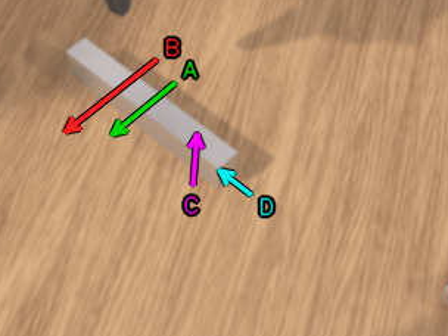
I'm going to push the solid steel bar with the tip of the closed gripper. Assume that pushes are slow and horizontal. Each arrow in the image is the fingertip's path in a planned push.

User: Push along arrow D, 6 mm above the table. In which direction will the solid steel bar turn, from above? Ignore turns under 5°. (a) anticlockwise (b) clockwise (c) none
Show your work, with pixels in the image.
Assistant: The push goes from (250, 194) to (220, 171).
In the image, it goes mostly left.
The center of mass is at (148, 110). Projected to the push's height, it's at (149, 116).
The push's line passes through the center of mass.
Pushing left, through the center of mass, slides it with almost no turn.
Answer: c
